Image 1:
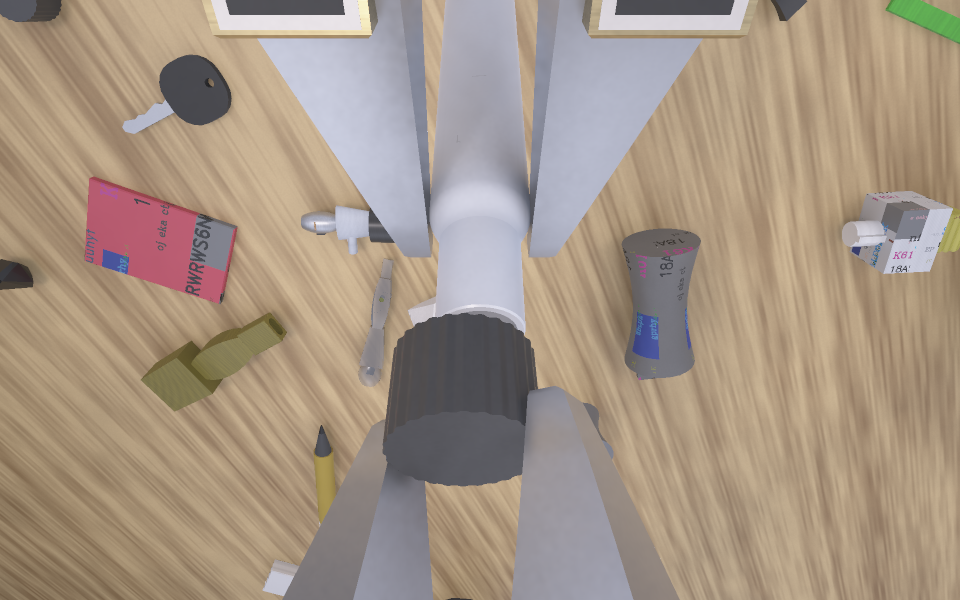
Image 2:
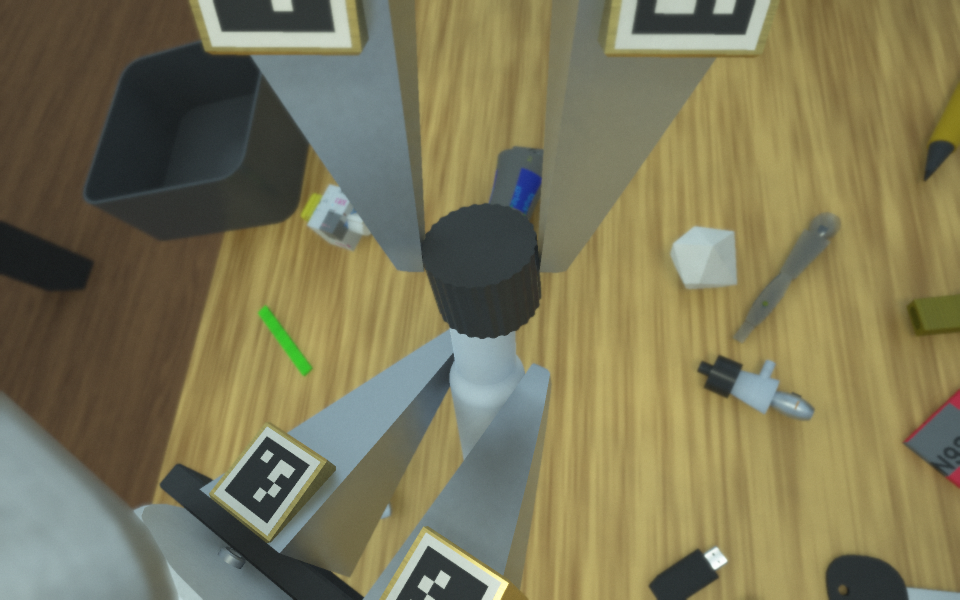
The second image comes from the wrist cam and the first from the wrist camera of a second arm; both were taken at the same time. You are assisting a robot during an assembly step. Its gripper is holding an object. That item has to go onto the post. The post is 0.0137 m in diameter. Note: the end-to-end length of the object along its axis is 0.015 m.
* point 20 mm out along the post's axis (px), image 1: (479, 465)
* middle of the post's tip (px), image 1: (479, 331)

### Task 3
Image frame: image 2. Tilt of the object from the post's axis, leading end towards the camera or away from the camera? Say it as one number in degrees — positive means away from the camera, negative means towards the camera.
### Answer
5

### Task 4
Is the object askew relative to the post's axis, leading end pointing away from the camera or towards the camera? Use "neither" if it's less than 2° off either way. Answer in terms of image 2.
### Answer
away
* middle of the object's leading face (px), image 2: (489, 295)
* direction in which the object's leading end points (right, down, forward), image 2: [0.14, 0.62, 0.77]
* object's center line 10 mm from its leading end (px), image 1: (463, 420)
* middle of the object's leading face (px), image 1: (464, 358)
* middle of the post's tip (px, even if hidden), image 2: (480, 307)
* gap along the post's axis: 4.6 mm
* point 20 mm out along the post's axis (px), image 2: (473, 229)
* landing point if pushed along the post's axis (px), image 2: (490, 311)
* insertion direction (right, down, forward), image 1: [0.00, -0.81, 0.58]
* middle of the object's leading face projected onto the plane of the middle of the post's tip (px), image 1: (464, 331)

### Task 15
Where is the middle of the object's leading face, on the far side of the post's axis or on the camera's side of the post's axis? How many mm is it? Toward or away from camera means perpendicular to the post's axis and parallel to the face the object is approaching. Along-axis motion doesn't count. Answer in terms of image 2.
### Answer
camera's side, 1.4 mm

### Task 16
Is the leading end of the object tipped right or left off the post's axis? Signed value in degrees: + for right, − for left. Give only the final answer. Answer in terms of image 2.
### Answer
5

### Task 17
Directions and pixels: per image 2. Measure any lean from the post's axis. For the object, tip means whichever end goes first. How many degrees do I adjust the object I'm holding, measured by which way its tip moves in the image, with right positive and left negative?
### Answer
-5°
